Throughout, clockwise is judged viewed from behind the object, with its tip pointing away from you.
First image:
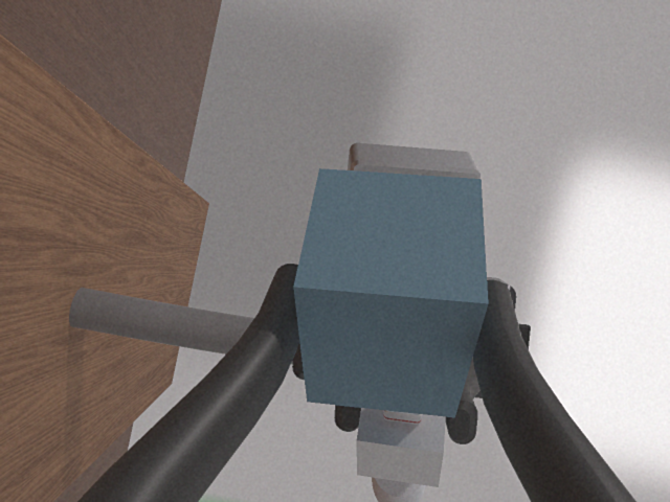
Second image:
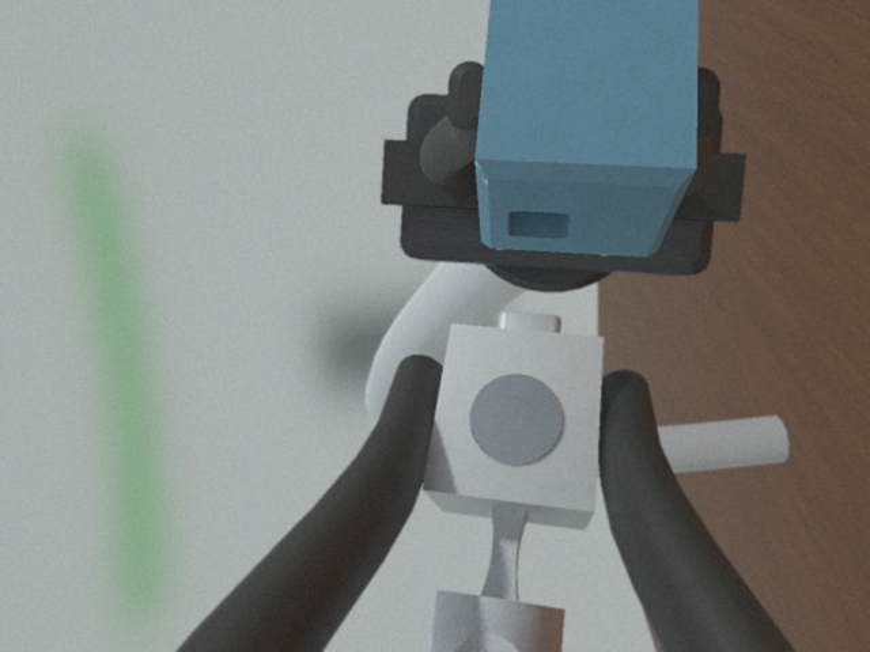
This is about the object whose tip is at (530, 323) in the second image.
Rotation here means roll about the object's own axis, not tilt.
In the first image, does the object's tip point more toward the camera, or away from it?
toward
